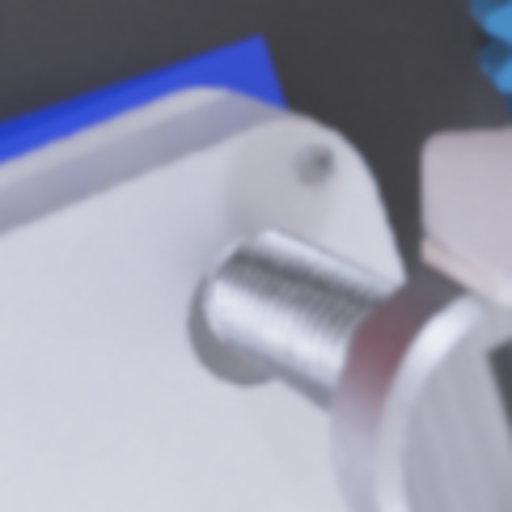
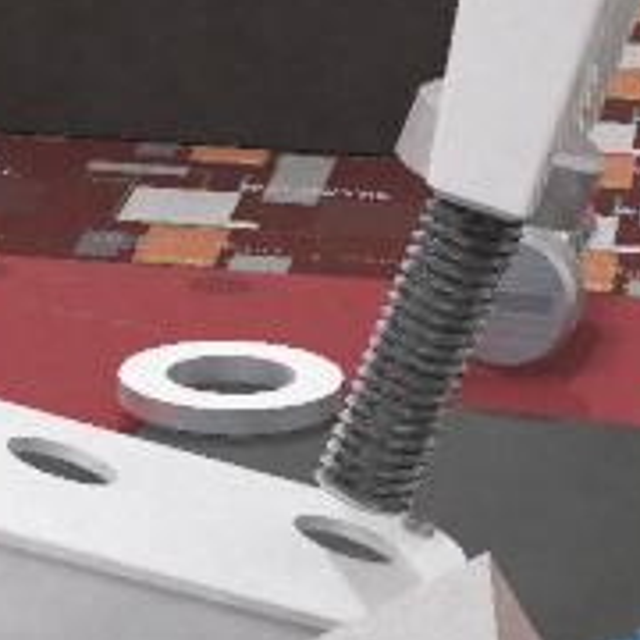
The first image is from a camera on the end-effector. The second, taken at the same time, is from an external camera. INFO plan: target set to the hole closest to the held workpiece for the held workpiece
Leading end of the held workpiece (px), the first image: [262, 290]
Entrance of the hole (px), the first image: [253, 317]
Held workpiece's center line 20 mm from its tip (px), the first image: [355, 343]
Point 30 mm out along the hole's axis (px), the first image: [374, 405]
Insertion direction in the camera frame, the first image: [-0.39, 0.00, 0.92]
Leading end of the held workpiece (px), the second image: [360, 495]
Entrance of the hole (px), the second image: [347, 538]
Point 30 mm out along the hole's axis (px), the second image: [429, 300]
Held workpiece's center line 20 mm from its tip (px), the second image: [424, 341]
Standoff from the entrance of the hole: 4 mm
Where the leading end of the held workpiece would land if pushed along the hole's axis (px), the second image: [348, 529]
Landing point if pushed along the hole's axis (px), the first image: [247, 280]
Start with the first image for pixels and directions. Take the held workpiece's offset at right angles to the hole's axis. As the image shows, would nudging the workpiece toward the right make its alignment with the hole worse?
No
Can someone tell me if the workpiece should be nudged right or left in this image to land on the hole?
It should be nudged right.
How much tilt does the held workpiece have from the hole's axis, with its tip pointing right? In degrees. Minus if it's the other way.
-4
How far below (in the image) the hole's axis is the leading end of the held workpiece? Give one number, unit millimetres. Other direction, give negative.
-4
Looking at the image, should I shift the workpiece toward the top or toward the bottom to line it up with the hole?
Shift it toward the bottom of the image.
